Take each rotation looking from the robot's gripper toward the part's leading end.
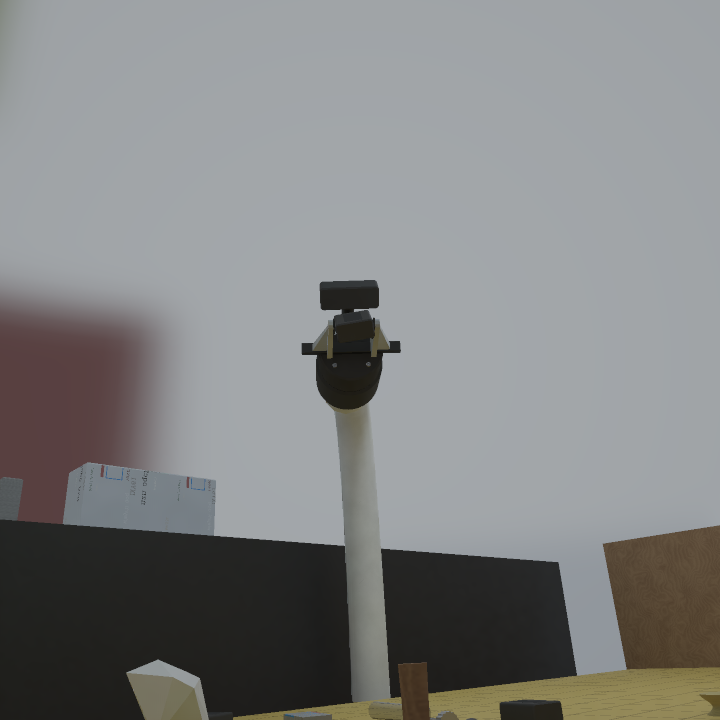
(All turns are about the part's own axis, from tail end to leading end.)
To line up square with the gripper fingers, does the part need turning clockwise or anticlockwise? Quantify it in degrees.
8.5 degrees anticlockwise
